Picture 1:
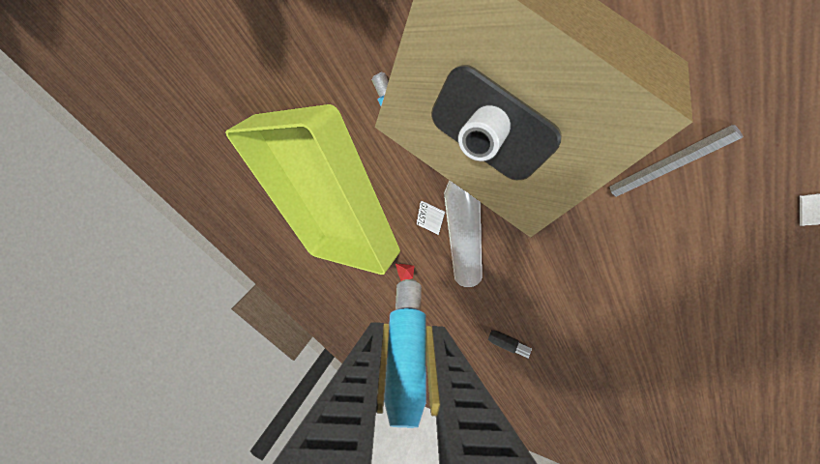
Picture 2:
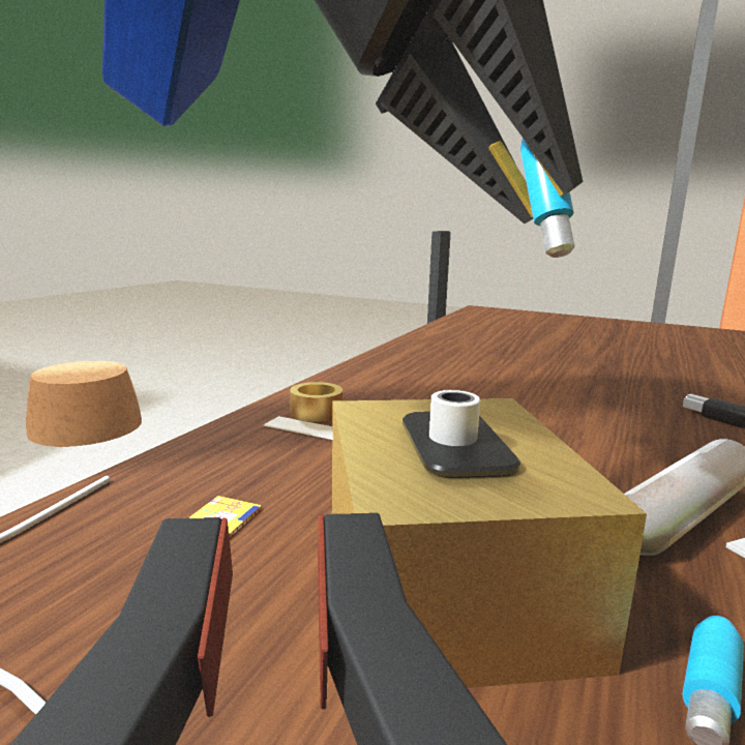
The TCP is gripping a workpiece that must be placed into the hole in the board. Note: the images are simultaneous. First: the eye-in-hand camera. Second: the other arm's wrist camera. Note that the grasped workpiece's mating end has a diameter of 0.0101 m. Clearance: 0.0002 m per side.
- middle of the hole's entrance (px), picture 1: [477, 142]
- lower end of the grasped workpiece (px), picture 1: [409, 283]
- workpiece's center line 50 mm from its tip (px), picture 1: [404, 425]
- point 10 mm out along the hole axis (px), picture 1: [468, 155]
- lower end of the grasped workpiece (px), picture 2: [560, 253]
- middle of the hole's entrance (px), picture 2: [455, 397]
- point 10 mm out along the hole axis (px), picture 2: [457, 370]
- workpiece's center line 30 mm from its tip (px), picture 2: [545, 177]
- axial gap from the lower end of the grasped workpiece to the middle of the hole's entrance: 50 mm
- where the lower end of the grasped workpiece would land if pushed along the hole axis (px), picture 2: [545, 387]
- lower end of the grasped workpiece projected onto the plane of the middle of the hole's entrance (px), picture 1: [457, 208]

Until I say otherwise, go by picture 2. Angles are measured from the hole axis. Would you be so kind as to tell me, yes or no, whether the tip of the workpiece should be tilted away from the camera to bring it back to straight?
Yes

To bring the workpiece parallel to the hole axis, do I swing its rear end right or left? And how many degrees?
right, 14.4°

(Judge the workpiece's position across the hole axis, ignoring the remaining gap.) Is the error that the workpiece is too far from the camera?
Yes

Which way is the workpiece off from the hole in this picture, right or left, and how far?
Right, 32 mm

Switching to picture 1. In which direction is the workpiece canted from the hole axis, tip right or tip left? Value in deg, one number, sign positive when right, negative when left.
-27.2

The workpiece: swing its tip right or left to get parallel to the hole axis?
right
